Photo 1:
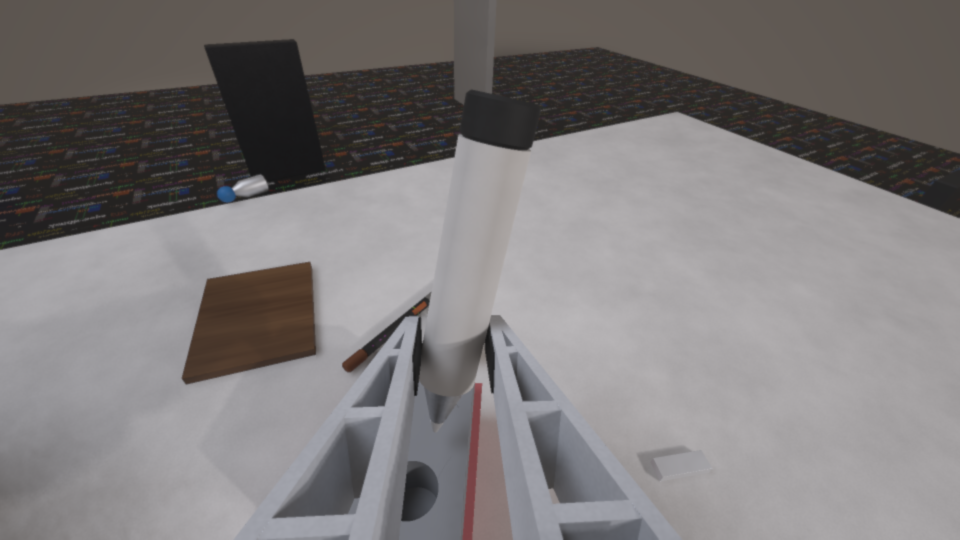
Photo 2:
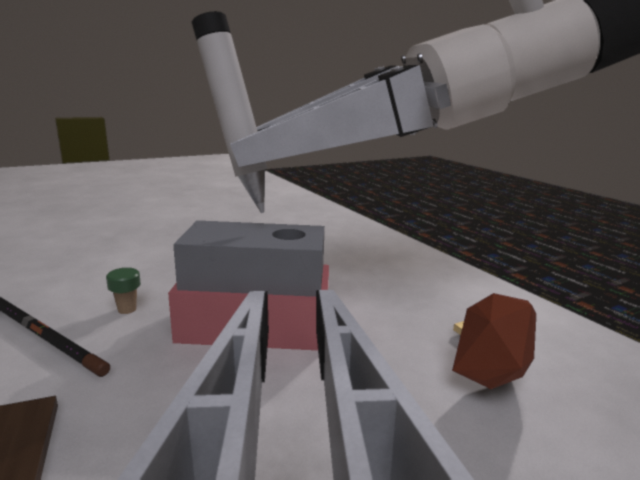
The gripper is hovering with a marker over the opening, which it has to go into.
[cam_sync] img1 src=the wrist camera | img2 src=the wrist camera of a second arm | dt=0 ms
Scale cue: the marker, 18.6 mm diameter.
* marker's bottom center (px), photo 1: [435, 430]
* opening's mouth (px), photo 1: [409, 489]
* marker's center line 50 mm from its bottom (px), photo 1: [461, 305]
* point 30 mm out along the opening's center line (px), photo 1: [401, 444]
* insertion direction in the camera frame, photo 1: [-0.03, 0.77, 0.64]
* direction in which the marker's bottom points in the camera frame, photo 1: [-0.20, 0.90, 0.39]
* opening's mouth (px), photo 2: [288, 234]
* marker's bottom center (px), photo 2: [262, 212]
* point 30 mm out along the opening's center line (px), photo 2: [289, 182]
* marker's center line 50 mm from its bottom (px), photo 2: [238, 125]
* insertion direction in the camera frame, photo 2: [-0.03, 0.94, 0.34]
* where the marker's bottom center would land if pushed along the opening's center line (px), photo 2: [262, 229]
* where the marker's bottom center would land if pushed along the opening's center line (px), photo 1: [436, 444]
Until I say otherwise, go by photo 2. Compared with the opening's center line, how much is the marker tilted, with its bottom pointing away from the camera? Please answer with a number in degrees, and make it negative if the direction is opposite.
-11
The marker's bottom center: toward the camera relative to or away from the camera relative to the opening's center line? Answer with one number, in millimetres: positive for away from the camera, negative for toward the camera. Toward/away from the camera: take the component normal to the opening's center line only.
8.6
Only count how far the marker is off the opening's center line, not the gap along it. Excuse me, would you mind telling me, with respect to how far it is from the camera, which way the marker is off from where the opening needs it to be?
Too far from the camera
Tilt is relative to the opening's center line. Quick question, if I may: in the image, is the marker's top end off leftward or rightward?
It is off 15° leftward.
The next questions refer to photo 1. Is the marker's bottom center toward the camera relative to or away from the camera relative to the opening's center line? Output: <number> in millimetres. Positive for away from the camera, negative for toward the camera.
13.4
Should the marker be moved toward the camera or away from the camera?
toward the camera
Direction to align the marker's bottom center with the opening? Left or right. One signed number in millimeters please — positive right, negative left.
-10.7
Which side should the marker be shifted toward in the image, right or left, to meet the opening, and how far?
Left, 10.7 mm
